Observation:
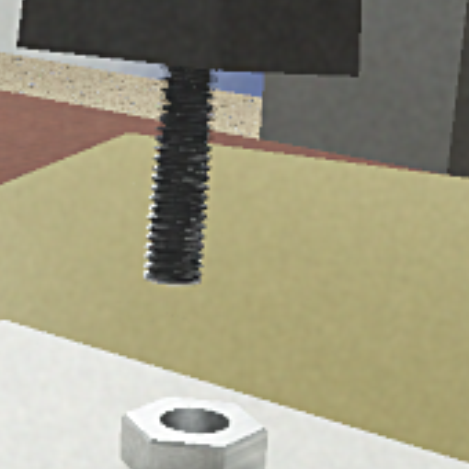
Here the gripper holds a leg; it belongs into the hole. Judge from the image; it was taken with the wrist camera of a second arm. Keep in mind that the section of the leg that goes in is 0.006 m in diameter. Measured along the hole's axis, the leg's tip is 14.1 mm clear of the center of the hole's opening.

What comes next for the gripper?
Swing the leg's top 6° toward the viewer, pivoting on its tip. Shift the leg 3.2 mm to the right and 1.2 mm toward the viewer. Then push it straight in.
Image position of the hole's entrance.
(195, 420)
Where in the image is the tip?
(172, 280)
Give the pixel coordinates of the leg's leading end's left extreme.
(142, 278)
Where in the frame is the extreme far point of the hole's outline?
(195, 407)
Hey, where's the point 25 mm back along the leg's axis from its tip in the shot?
(193, 23)
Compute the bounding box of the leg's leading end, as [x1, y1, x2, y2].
[143, 275, 201, 286]
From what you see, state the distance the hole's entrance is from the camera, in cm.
15.8 cm
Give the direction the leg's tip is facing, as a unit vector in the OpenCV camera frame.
[-0.09, 0.97, 0.21]
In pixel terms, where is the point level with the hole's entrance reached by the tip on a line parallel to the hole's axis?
(164, 414)
